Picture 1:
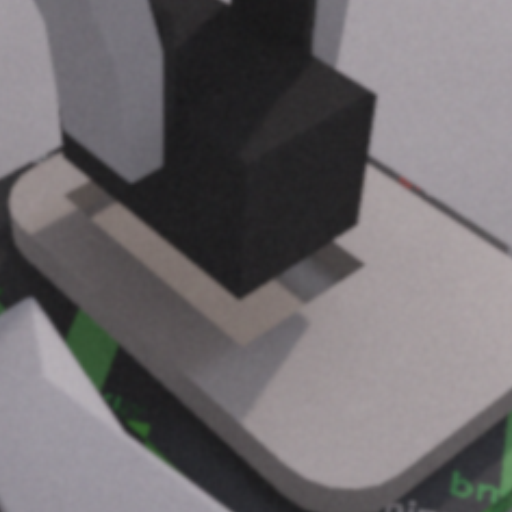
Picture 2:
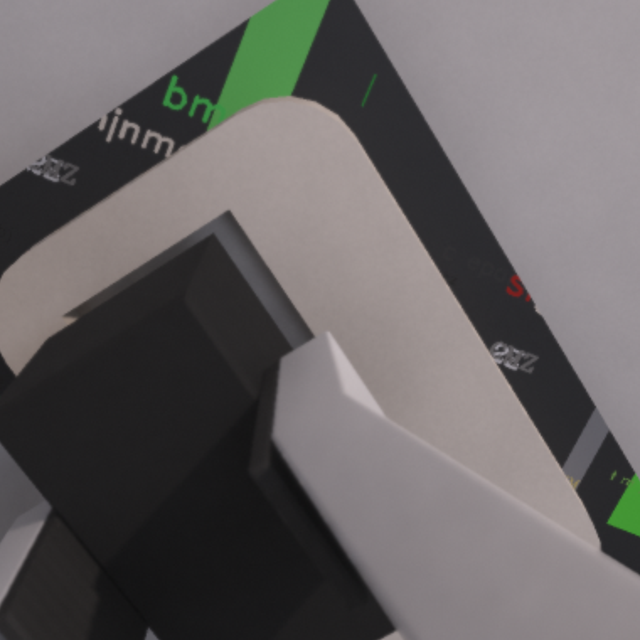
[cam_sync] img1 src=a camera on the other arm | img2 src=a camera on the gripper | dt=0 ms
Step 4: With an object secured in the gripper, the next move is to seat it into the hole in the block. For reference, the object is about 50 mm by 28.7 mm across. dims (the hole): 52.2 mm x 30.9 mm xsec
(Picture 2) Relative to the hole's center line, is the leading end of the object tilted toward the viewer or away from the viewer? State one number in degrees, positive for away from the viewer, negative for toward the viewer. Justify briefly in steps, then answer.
If it were straight, the object would be seen about 24° from end-on
It's seen about 24° from end-on
Its tail end leans 24 - 24 = 0°
Answer: 0
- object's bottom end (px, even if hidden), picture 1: [204, 192]
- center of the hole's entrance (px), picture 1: [208, 228]
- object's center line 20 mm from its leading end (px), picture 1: [206, 108]
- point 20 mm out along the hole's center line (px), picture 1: [211, 148]
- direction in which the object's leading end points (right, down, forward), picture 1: [0.07, 0.69, 0.72]
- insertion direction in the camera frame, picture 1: [0.07, 0.69, 0.72]
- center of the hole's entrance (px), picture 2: [241, 400]
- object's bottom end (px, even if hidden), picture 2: [229, 422]
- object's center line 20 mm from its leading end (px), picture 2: [215, 484]
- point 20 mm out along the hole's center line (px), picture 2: [229, 455]
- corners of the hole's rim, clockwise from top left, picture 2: [60, 316], [229, 209], [411, 479], [251, 569]
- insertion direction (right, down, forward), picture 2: [-0.01, -0.31, 0.95]
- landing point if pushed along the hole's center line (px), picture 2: [234, 399]
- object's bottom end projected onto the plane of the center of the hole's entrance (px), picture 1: [203, 228]
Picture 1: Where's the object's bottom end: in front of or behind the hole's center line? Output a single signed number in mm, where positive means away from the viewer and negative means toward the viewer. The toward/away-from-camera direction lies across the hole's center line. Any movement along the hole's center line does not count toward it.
0.0
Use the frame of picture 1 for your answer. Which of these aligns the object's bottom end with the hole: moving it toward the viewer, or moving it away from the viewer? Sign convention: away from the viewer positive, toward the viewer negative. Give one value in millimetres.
0.0
